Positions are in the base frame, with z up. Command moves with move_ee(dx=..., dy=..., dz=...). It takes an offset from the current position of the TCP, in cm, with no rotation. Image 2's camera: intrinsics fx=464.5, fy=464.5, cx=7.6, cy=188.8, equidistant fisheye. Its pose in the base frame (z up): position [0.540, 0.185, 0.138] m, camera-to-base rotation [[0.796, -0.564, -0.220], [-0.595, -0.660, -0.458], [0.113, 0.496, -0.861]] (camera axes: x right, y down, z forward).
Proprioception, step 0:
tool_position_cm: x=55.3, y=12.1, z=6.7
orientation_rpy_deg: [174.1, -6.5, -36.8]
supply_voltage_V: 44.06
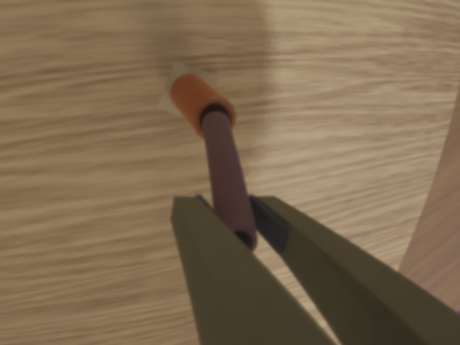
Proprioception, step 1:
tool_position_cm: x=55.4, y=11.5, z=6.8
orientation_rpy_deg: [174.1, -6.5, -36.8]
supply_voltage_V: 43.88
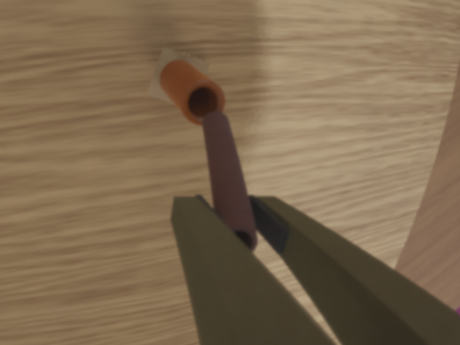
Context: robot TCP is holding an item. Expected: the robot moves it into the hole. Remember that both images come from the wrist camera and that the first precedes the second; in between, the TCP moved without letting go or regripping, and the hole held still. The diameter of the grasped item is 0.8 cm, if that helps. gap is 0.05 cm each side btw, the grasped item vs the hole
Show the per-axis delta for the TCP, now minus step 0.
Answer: x=0.1, y=-0.6, z=0.1
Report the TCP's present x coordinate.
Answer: 55.4
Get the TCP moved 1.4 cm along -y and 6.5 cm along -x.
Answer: move_ee(dx=-6.5, dy=-1.4, dz=0.0)
